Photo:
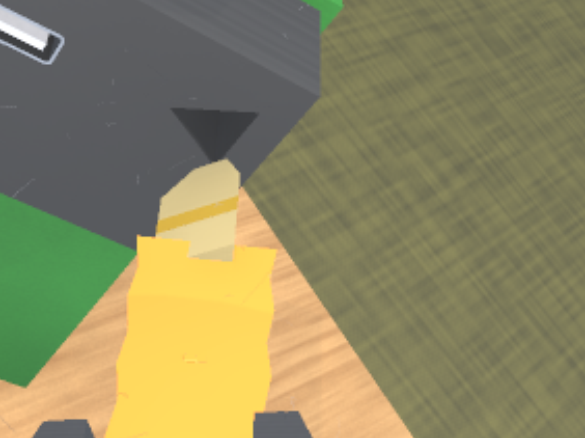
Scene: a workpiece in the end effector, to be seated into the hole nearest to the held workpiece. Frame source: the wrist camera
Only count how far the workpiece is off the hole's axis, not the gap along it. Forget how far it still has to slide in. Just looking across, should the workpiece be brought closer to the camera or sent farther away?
closer
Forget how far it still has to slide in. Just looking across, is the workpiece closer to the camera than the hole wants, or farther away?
farther away
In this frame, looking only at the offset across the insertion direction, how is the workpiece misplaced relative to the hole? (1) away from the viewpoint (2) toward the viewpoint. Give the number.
1
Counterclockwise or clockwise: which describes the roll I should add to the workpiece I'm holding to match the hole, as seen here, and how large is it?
Clockwise, 27°.
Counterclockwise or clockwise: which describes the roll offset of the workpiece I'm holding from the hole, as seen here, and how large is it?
Counterclockwise, 27°.
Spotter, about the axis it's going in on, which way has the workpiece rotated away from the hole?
Counterclockwise
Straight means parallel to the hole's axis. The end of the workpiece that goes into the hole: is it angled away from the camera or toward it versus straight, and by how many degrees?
Away from the camera, 3°
